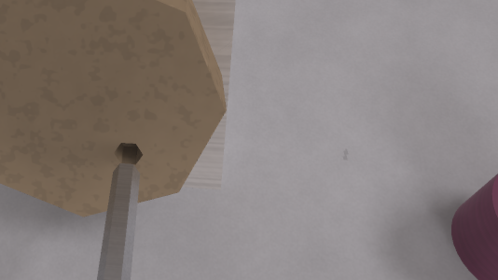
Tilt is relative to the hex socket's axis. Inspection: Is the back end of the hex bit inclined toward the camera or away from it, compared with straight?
The back end is inclined 5° away from the camera.
